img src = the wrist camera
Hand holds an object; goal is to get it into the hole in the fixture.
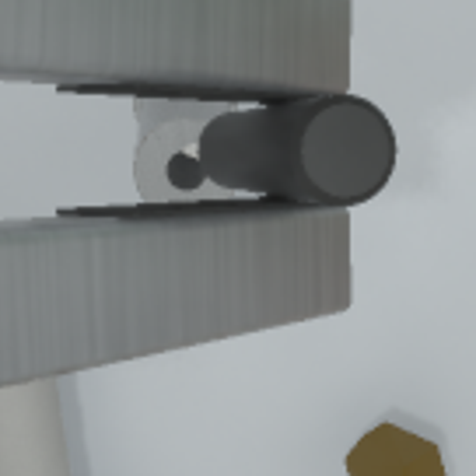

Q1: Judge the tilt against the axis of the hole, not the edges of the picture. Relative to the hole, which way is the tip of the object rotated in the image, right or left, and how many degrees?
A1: Left, 8 degrees
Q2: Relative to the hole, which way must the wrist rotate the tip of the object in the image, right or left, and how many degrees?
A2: Right, 8 degrees
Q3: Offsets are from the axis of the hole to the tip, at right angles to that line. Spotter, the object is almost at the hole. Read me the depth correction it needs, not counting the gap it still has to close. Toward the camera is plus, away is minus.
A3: -4.0 mm
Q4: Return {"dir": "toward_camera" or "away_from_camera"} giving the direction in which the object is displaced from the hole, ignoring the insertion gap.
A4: {"dir": "toward_camera"}
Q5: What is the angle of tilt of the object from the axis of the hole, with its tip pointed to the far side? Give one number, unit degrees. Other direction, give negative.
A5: 17
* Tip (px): (186, 150)
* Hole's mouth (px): (186, 170)
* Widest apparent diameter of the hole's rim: 41 px
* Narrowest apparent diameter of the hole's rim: 40 px
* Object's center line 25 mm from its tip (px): (207, 150)
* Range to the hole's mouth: 22.0 cm
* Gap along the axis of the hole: 0.3 mm
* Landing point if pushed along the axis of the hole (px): (186, 149)
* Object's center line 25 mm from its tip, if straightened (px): (186, 196)
